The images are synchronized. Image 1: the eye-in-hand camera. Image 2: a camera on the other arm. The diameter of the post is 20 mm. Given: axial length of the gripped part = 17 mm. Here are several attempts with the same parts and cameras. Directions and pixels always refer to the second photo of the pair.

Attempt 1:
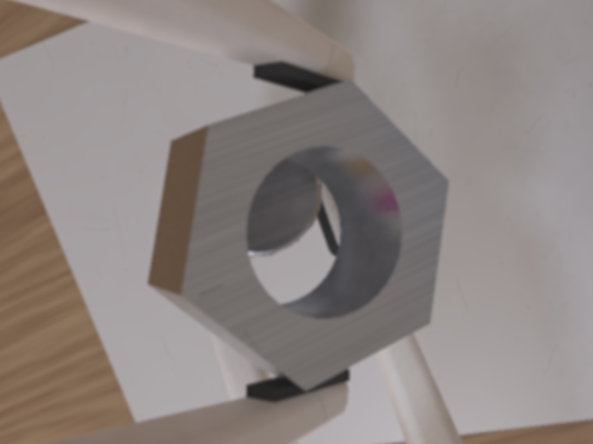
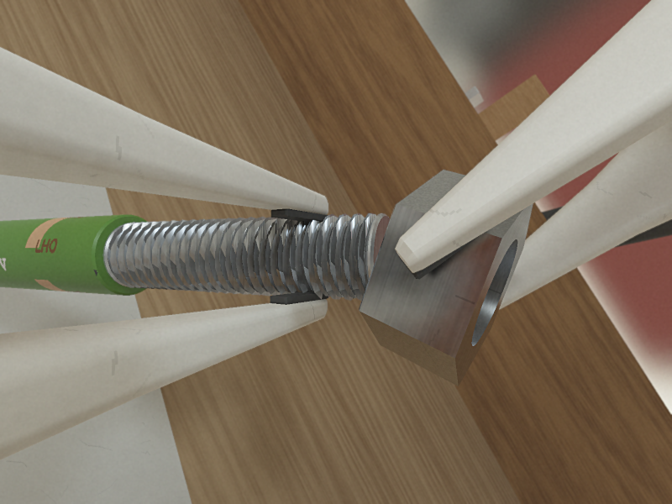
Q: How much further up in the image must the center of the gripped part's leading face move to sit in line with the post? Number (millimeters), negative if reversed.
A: 0.5

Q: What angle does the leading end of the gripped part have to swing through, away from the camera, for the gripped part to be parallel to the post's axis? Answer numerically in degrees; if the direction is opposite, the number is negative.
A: -7

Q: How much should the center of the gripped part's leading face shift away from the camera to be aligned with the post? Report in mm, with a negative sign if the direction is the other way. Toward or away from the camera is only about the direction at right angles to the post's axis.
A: 6.4

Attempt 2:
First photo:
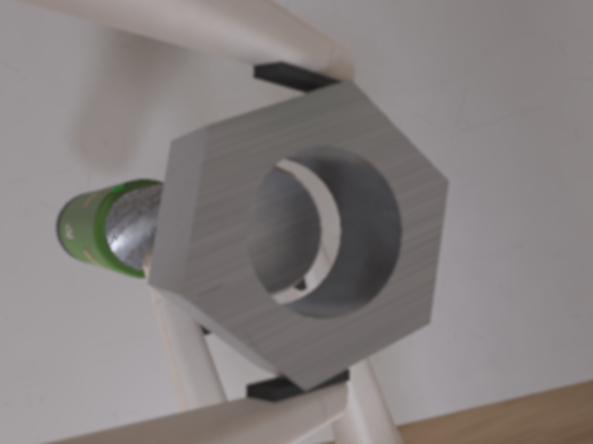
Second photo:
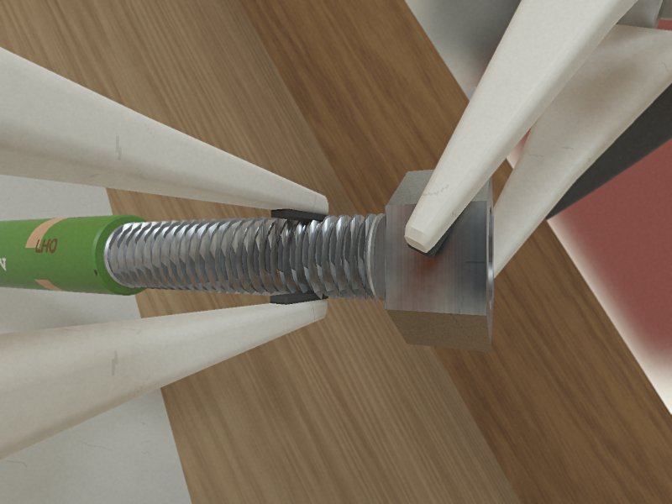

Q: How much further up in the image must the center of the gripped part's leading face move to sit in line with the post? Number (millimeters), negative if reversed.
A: 0.0

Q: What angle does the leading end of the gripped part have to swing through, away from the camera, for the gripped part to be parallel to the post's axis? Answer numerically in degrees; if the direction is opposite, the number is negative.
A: 0

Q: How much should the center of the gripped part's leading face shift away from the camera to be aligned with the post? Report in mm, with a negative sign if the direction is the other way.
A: 0.0
